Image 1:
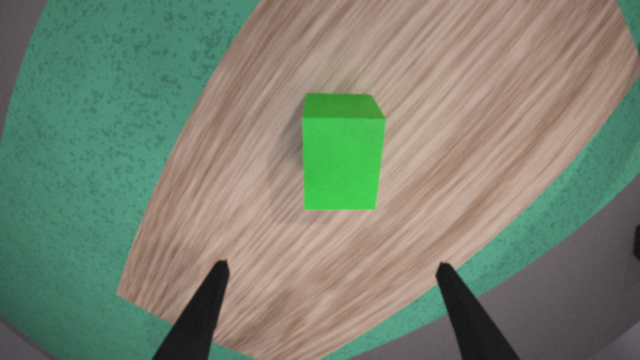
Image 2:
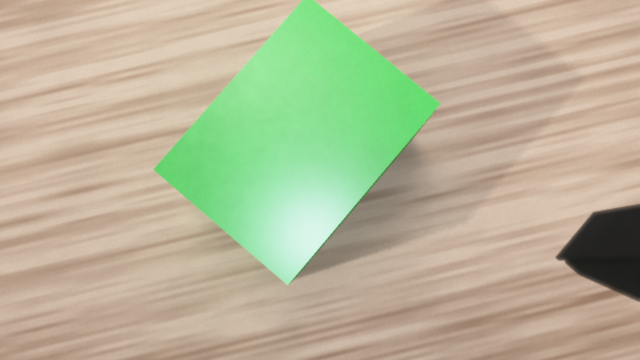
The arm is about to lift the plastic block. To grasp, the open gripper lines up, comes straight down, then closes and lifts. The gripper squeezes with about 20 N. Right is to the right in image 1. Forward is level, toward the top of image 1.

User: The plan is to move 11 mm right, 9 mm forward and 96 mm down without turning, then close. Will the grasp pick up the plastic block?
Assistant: Yes

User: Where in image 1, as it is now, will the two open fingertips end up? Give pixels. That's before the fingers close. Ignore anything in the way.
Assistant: [277, 149] and [412, 154]

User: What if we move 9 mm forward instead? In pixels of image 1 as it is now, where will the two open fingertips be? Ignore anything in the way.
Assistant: [224, 251] and [442, 254]

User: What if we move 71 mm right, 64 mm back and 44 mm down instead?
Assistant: [366, 283] and [486, 276]

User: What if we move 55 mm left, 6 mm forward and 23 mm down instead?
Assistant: [140, 218] and [314, 228]

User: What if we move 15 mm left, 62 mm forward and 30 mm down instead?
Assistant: [189, 104] and [410, 108]
